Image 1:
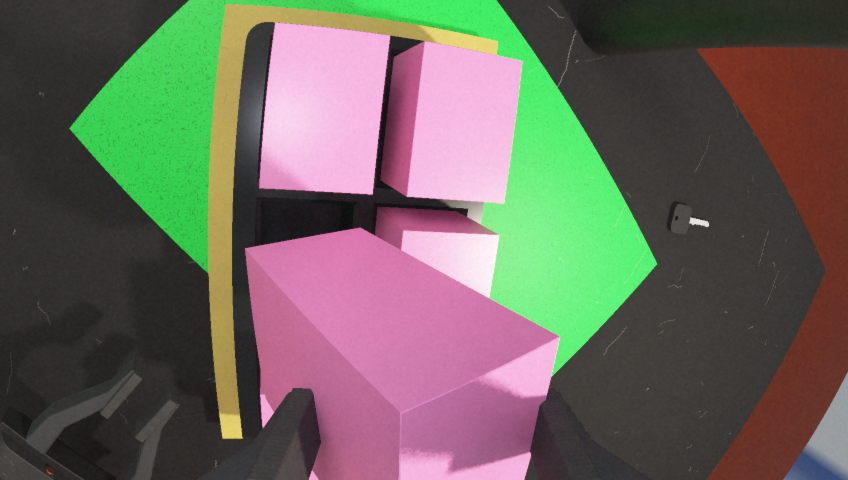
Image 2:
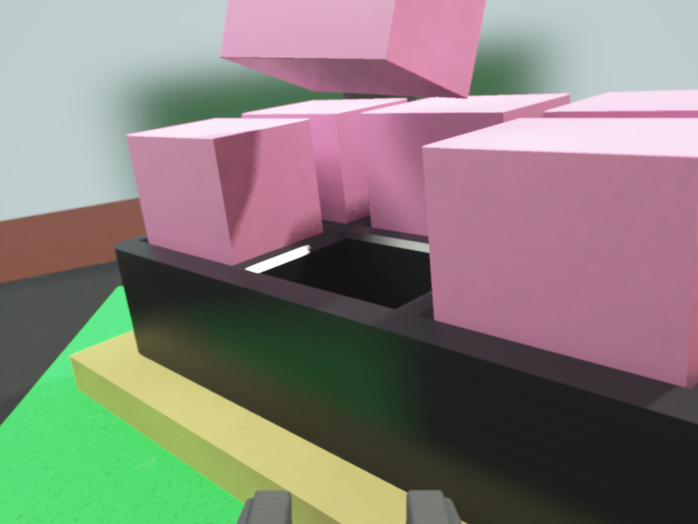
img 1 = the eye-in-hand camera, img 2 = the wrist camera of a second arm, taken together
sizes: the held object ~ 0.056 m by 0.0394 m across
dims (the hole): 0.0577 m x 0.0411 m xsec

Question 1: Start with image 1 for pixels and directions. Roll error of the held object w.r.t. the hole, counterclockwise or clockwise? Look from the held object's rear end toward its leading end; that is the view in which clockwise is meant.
Counterclockwise
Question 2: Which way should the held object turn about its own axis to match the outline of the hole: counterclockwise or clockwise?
Clockwise
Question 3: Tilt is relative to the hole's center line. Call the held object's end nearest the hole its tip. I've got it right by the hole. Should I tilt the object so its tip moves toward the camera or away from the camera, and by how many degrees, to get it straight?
Tip away from the camera, 6.4°
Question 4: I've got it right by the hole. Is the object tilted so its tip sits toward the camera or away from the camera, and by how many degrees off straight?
Tip toward the camera, 6.4°
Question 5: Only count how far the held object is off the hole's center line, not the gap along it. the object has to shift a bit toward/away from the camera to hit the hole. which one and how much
away, 0.8 mm
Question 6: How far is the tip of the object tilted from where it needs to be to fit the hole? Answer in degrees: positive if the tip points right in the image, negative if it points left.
-19.2°
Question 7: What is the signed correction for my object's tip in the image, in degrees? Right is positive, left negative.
19.2°
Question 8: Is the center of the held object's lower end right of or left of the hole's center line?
Left
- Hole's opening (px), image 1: (304, 267)
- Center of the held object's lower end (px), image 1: (309, 316)
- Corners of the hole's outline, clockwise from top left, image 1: (260, 201), (354, 206), (346, 326), (259, 325)
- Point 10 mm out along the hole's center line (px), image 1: (305, 275)
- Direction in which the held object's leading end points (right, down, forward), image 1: [-0.60, -0.29, 0.74]
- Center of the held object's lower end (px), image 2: (342, 78)
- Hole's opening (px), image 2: (366, 262)
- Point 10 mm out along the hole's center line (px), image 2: (363, 230)
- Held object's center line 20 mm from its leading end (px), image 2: (355, 3)
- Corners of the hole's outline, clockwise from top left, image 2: (253, 268), (347, 232), (488, 256), (394, 305)
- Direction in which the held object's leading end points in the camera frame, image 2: [-0.17, 0.98, 0.10]
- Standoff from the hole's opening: 53.4 mm
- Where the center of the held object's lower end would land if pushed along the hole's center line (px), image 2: (362, 263)
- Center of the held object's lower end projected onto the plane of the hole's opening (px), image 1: (301, 266)
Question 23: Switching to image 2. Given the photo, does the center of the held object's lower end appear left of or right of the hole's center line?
Left
